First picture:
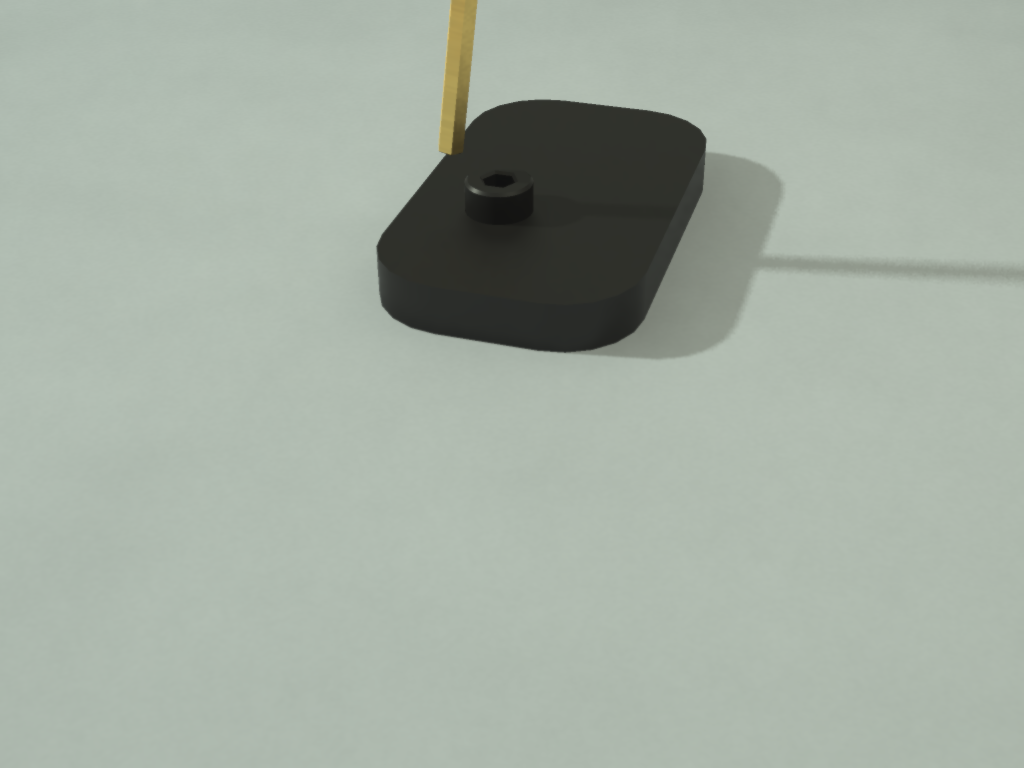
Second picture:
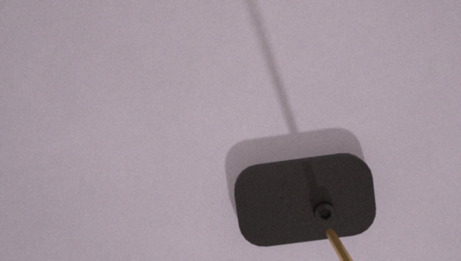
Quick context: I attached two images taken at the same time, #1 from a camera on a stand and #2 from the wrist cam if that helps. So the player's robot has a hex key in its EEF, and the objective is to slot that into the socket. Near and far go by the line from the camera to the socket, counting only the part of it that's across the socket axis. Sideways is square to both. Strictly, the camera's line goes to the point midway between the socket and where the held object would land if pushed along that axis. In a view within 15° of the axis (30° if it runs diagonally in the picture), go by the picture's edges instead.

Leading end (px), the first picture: [450, 149]
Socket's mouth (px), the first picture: [498, 178]
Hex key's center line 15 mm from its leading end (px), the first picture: [459, 47]
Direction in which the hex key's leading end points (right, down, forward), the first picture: [-0.11, 0.82, 0.57]
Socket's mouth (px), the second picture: [325, 214]
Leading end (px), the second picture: [329, 232]
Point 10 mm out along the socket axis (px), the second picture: [329, 222]
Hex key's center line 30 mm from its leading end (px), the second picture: [341, 252]
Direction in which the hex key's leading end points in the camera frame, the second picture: [0.06, -0.03, 1.00]
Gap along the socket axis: 3.6 mm
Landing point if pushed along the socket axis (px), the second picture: [328, 229]
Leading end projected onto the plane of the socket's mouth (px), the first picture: [451, 173]
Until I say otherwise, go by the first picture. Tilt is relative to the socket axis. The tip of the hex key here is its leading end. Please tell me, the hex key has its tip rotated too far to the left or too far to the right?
Too far to the left.
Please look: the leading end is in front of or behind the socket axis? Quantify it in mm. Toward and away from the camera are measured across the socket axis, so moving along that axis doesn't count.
Behind, 1.9 mm
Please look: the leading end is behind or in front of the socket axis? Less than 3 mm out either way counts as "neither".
neither
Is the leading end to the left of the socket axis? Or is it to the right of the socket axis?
Left
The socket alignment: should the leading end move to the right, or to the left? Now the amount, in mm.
Right, 6.6 mm
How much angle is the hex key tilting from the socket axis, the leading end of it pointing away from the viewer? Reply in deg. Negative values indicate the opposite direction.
1
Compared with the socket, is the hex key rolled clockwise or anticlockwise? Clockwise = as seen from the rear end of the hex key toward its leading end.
Clockwise
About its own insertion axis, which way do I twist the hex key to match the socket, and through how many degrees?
Counterclockwise, through 8 degrees.
